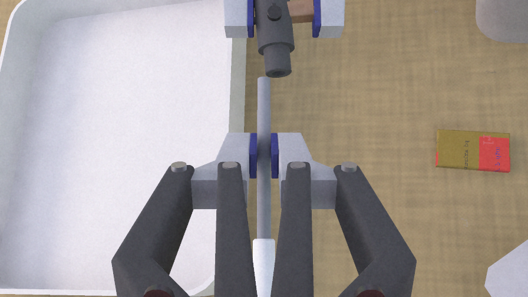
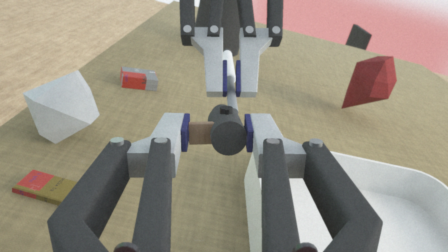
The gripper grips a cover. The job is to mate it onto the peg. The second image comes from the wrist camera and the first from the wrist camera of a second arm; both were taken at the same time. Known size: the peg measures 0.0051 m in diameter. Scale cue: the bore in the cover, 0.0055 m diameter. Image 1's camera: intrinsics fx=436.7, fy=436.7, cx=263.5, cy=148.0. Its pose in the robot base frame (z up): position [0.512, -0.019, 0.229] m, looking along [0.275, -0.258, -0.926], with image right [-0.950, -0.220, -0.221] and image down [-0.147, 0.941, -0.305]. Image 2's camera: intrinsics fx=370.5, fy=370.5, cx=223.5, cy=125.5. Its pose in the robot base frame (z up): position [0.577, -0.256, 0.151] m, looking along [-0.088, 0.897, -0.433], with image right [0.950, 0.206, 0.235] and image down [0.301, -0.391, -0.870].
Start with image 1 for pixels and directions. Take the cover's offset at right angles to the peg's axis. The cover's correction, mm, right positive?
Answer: -5.8 mm
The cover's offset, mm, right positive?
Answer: 5.8 mm
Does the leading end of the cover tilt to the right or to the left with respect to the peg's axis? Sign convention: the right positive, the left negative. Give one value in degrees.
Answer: 5
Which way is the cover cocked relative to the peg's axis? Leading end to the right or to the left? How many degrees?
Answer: Right, 5°
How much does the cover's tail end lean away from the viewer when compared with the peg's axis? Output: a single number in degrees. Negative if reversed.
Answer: -4
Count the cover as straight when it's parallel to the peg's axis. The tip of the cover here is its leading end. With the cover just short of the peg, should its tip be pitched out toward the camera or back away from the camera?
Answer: Out toward the camera
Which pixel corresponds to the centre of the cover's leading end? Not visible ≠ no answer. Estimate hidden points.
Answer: (278, 73)
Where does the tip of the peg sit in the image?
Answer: (264, 79)
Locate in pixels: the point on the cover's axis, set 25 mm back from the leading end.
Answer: (273, 14)
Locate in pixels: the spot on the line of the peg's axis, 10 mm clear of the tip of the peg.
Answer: (264, 55)
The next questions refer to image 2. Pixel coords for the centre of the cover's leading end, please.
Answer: (221, 114)
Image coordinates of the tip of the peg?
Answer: (233, 112)
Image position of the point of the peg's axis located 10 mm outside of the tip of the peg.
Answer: (234, 120)
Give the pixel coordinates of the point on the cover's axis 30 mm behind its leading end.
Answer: (228, 135)
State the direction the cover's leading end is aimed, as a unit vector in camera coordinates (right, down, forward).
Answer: [-0.10, -0.32, 0.94]
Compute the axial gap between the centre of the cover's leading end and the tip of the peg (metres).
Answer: 0.0023 m
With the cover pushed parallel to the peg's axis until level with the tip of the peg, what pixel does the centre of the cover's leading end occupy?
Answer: (221, 112)
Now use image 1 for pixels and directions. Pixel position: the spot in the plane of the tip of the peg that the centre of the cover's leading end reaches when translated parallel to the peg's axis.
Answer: (278, 79)
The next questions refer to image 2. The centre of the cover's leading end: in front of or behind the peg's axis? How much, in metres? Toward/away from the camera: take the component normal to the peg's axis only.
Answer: In front, 0.0005 m
